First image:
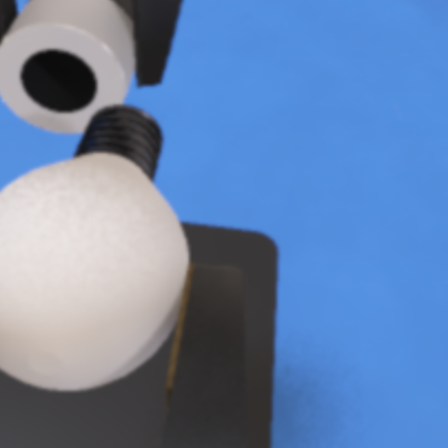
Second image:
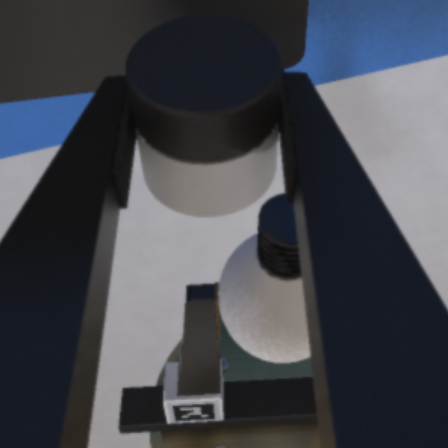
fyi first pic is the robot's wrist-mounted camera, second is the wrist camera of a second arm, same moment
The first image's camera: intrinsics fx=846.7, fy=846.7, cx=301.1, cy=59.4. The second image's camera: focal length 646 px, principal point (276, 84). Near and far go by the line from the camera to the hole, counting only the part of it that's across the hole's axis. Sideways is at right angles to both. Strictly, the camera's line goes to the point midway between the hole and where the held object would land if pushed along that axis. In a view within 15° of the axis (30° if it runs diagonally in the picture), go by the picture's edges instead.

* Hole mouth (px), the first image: (59, 81)
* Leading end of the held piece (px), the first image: (125, 134)
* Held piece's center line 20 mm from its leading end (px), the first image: (98, 212)
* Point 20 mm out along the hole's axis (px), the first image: (28, 145)
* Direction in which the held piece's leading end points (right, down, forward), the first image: [0.04, -0.53, 0.85]
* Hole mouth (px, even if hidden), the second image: (210, 163)
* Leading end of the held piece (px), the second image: (290, 217)
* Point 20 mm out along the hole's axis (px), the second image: (213, 223)
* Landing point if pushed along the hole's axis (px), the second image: (295, 165)
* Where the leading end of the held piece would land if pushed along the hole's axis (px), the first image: (143, 80)
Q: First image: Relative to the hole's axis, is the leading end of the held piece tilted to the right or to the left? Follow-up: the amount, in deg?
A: 1 degree right
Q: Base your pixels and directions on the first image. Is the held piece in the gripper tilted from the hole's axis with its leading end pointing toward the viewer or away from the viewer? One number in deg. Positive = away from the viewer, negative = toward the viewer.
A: -1
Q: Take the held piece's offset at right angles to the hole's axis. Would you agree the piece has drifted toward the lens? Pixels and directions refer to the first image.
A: Yes
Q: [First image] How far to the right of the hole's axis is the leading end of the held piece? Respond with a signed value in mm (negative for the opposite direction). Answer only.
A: 14.6
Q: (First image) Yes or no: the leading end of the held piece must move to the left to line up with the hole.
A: Yes
